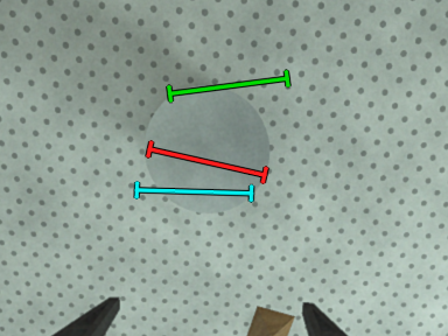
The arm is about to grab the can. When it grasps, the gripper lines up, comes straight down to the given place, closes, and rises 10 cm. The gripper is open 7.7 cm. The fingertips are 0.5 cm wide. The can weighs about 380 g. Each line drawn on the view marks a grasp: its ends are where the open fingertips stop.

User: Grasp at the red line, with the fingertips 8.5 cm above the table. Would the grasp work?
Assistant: Yes.
